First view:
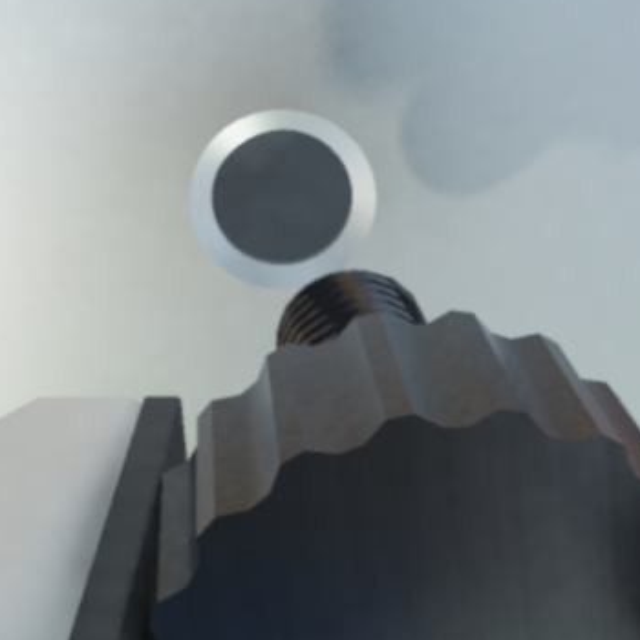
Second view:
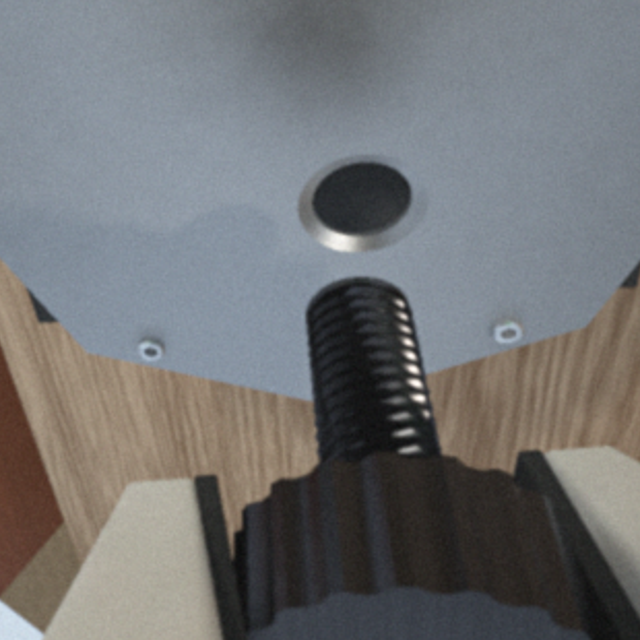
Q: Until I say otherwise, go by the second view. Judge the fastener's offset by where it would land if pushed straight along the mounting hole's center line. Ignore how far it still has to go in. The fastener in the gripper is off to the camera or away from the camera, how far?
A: To the camera, 4.4 mm.

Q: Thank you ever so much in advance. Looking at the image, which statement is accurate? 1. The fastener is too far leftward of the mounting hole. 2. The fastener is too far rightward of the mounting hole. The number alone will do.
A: 1

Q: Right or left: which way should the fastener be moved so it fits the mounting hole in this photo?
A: right

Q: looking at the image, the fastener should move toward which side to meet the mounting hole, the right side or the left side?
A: the right side
